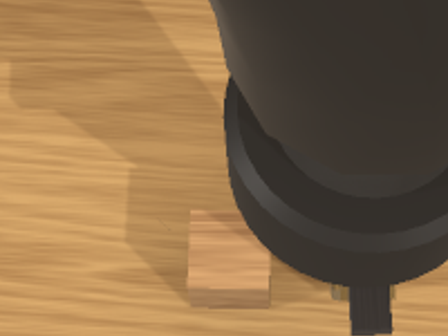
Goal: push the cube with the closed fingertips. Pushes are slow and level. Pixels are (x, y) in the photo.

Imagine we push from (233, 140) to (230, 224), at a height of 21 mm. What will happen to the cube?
It slides along with almost no turn.
